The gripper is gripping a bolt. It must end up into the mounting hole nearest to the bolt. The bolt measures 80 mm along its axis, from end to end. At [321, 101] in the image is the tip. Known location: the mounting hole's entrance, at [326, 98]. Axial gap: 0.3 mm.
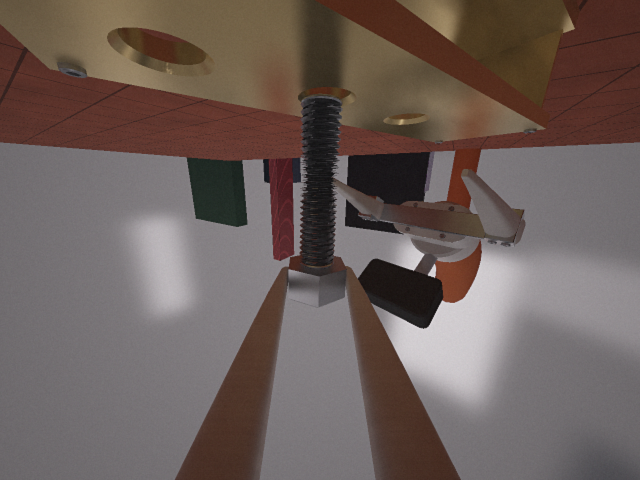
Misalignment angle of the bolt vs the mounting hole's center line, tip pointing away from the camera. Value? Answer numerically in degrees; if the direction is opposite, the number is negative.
0
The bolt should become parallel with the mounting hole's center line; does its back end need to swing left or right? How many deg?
Right, 1°
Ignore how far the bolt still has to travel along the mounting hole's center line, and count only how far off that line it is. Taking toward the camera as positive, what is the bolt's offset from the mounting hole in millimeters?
-2 mm
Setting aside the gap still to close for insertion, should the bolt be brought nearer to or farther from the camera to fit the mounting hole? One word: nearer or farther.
nearer
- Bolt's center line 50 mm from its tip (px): [317, 230]
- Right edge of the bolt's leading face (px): [341, 101]
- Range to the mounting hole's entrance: 9.4 cm
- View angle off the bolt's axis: 73°
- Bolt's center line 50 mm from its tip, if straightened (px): [319, 230]
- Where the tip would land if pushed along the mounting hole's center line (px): [321, 100]
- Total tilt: 1°
